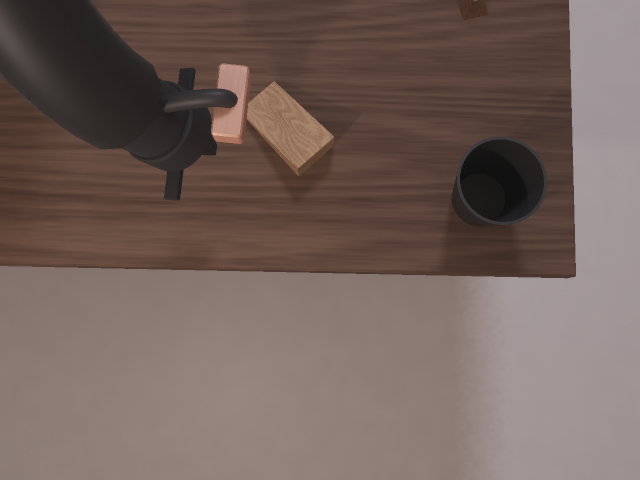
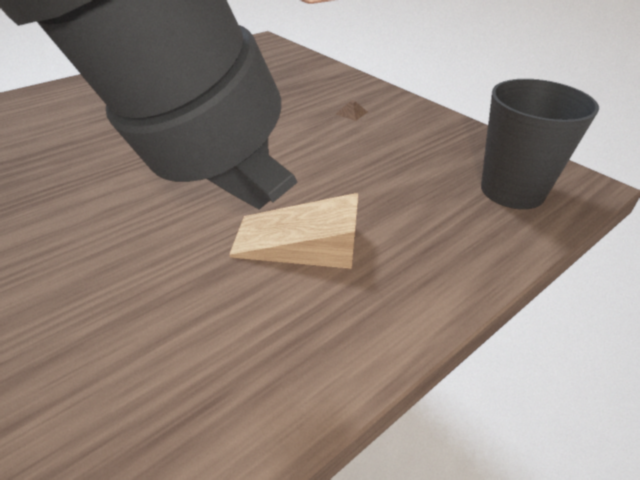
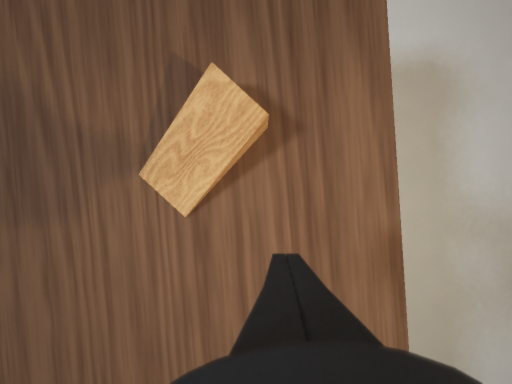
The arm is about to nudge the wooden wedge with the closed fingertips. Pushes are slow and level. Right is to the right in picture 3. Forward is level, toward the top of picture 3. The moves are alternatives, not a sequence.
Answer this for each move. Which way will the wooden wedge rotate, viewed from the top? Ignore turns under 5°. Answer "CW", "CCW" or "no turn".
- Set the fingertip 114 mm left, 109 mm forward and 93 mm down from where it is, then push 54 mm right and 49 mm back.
CCW
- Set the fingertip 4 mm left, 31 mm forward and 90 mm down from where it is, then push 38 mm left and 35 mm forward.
no turn
